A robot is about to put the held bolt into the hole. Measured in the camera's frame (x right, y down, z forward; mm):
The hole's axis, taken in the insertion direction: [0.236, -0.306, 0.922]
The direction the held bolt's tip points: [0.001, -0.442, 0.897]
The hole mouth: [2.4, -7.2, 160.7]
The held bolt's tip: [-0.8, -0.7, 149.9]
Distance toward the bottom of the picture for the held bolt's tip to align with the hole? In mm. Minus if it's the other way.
-2.8
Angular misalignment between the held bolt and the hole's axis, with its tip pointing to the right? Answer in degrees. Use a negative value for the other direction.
-13
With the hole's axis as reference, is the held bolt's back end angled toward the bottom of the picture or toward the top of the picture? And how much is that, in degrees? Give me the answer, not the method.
down, 8°
